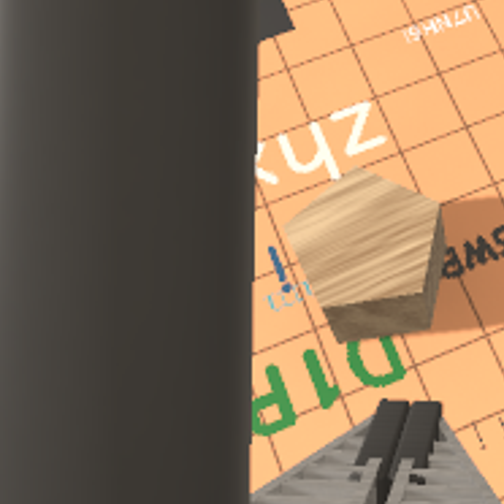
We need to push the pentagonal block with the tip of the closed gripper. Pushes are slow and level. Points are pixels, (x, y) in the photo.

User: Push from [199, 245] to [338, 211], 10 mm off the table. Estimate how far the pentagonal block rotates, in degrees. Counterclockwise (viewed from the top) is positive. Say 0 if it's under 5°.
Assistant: -19
